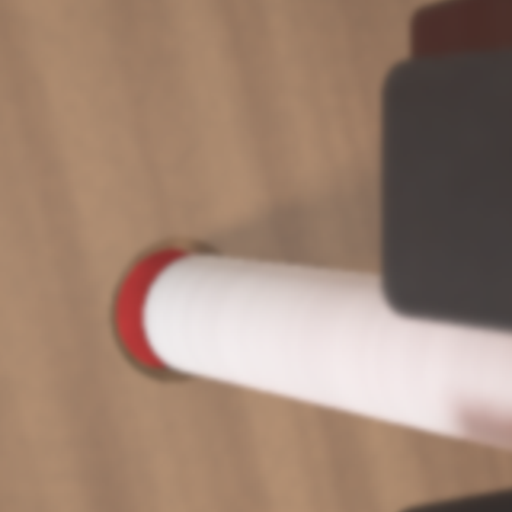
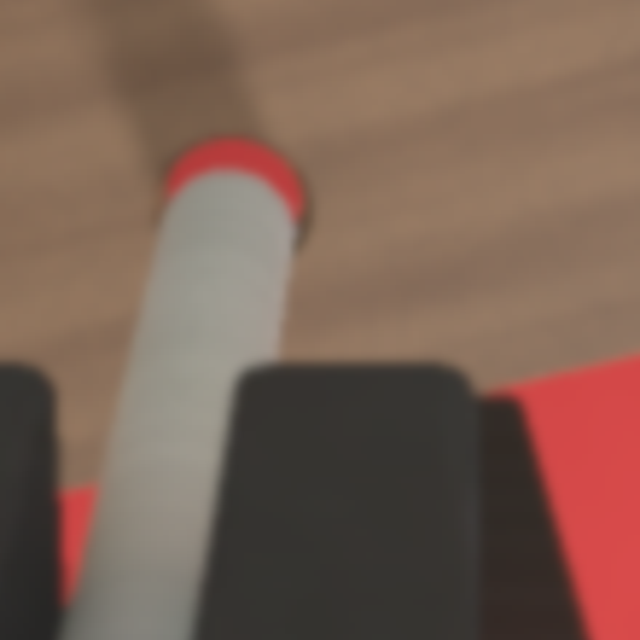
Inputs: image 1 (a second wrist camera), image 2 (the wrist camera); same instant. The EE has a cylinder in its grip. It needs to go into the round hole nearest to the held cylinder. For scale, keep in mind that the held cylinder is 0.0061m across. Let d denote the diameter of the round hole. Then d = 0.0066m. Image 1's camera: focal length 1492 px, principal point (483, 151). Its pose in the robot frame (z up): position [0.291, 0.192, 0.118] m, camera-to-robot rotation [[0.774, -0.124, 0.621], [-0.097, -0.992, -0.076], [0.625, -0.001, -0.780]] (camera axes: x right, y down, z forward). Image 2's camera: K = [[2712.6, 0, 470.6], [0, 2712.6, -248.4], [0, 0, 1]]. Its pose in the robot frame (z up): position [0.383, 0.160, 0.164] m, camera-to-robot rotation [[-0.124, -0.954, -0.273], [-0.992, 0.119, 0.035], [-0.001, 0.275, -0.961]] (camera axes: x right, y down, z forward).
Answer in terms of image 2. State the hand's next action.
It's lined up and straight, so slide it straight in.
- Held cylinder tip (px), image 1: (198, 313)
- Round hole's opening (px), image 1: (178, 309)
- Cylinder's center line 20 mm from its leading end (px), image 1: (422, 353)
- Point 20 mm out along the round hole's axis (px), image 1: (391, 346)
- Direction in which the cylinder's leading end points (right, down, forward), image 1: [-0.63, 0.00, 0.78]
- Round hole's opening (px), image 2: (232, 208)
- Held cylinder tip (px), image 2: (227, 230)
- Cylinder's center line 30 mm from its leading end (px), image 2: (157, 595)
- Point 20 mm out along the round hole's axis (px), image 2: (190, 421)
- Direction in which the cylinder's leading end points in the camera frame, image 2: [0.00, -0.28, 0.96]
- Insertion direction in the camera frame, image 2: [0.00, -0.28, 0.96]
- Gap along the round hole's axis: 2.3 mm
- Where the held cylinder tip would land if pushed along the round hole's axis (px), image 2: (232, 209)
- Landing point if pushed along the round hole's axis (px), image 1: (177, 309)
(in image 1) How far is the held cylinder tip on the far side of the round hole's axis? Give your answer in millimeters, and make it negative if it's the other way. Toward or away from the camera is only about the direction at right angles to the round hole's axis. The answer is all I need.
0.0
